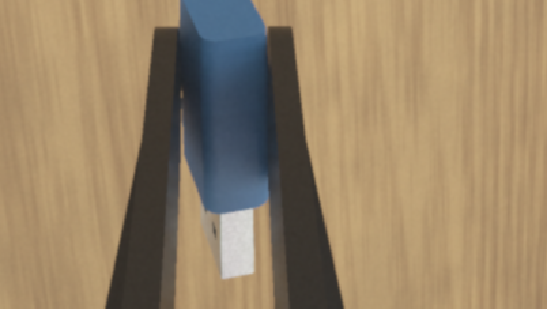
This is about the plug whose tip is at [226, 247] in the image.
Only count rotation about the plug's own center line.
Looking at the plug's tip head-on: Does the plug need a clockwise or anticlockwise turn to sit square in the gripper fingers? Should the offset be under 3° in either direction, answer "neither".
anticlockwise
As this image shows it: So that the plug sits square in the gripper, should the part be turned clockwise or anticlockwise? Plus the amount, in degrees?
clockwise, 14.4°
